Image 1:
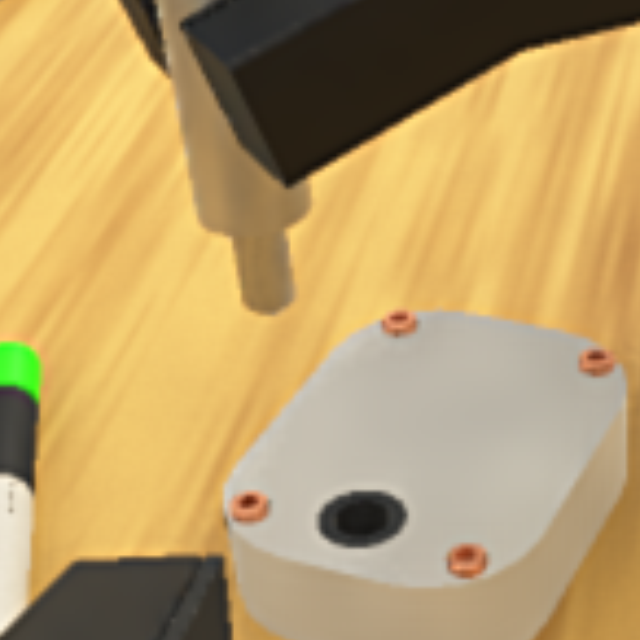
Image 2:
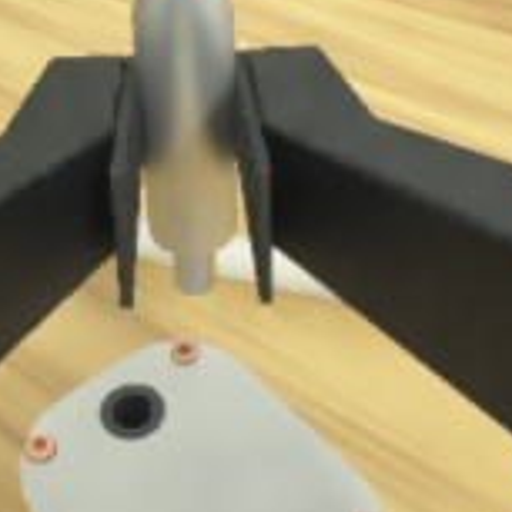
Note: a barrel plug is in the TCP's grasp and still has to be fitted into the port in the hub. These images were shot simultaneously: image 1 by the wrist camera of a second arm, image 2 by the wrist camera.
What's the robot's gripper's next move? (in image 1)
Move the barrel plug 6 mm right and 8 mm to the near side. Then push it straight in.
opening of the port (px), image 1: (362, 518)
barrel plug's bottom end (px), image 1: (270, 305)
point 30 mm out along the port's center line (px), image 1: (330, 274)
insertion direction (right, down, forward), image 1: [0.05, 0.75, 0.66]
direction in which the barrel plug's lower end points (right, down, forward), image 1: [0.06, 0.76, 0.65]
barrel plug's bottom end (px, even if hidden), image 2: (195, 285)
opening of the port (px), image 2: (132, 411)
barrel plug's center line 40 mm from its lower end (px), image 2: (183, 31)
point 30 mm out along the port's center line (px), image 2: (112, 262)
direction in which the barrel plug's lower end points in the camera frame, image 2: [0.05, 0.83, 0.56]
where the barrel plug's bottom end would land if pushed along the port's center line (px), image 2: (202, 391)
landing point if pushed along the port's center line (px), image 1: (297, 477)
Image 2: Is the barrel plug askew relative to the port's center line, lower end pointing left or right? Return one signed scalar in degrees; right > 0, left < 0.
-1
